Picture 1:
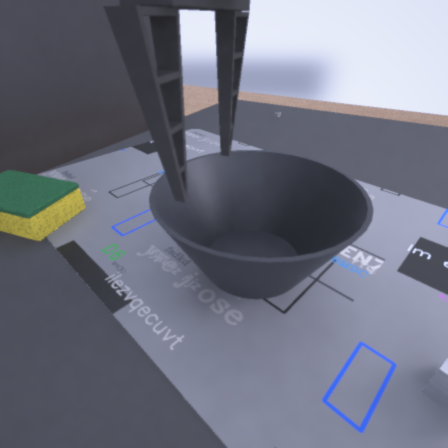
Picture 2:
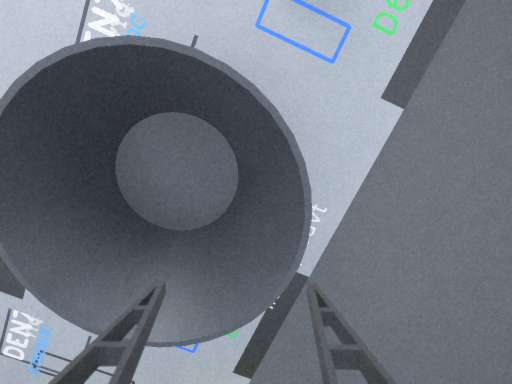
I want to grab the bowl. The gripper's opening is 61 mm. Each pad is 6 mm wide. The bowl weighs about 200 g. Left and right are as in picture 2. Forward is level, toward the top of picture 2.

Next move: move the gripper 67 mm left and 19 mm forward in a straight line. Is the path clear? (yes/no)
yes
